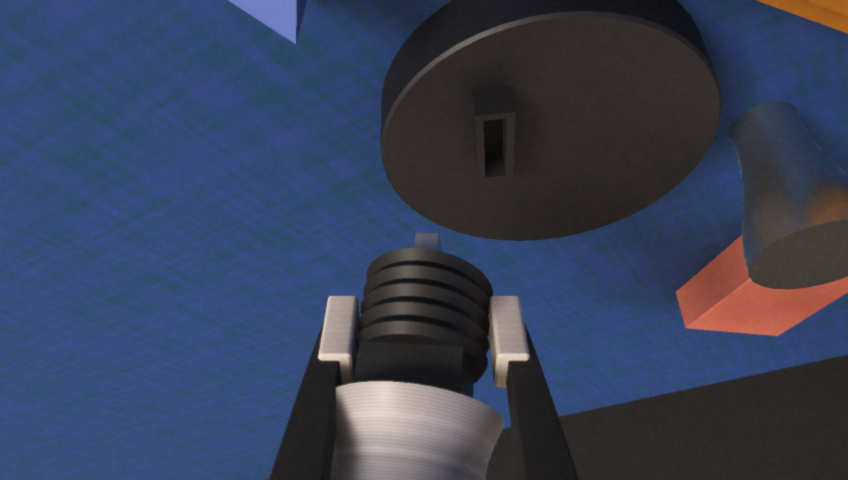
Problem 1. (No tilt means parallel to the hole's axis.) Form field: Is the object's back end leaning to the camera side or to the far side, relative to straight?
The back end leans 1.6° to the far side.
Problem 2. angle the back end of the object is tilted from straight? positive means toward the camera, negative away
-1.6°
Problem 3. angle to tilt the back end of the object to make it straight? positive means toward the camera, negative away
+1.6°
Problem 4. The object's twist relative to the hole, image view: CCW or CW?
CCW
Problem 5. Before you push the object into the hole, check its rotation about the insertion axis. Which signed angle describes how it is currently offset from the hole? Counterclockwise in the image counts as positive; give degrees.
+3.0°
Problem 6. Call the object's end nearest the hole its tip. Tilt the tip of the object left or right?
Left
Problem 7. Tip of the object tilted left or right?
Right
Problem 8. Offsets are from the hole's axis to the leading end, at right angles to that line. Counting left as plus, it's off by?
16.8 mm
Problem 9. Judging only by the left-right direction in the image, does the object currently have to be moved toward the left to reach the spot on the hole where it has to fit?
No
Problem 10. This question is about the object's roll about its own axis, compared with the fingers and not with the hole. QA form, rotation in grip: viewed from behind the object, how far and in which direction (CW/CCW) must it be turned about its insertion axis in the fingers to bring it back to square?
8.6° CW
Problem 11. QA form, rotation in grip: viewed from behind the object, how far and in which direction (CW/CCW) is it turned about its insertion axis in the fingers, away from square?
8.6° CCW
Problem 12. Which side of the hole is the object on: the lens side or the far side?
the far side
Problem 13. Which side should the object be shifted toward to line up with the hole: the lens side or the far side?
the lens side
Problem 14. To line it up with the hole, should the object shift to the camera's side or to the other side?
the camera's side
